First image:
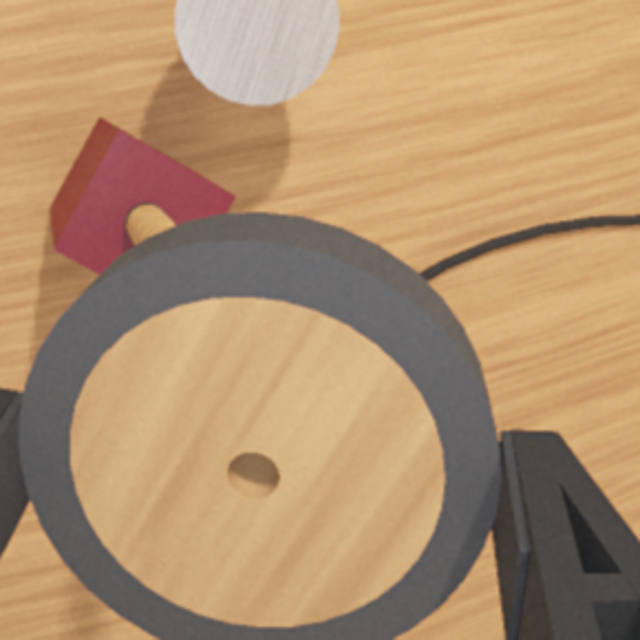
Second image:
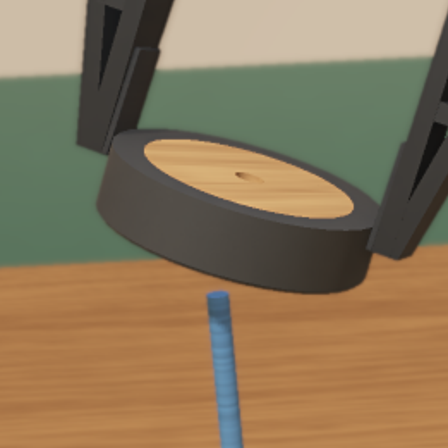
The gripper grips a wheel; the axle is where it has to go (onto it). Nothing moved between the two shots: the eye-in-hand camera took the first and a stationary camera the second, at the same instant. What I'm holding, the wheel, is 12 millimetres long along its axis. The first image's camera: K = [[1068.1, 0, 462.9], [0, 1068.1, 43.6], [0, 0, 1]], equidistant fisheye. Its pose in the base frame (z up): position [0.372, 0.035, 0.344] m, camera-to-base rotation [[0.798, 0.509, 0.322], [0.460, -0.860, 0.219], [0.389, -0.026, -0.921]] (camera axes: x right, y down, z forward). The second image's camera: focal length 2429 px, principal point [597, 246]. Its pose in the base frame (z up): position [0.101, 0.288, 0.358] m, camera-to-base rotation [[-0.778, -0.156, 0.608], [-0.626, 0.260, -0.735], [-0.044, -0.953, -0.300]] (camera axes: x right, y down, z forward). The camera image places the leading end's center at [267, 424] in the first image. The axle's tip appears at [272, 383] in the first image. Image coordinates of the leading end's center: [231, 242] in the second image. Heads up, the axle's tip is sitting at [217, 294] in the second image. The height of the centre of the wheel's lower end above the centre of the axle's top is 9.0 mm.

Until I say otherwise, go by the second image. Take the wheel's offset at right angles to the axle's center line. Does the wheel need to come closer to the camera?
Yes.

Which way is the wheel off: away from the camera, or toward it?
away
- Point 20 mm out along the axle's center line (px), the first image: [317, 437]
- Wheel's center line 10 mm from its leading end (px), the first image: [256, 465]
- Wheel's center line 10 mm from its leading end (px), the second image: [246, 189]
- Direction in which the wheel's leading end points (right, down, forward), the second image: [-0.30, 0.92, 0.23]
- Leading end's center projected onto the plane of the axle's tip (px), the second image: [235, 290]
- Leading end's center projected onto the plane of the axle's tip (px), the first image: [250, 401]

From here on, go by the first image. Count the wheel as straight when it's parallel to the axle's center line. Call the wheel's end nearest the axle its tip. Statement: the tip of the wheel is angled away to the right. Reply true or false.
true

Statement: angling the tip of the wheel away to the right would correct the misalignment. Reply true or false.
false
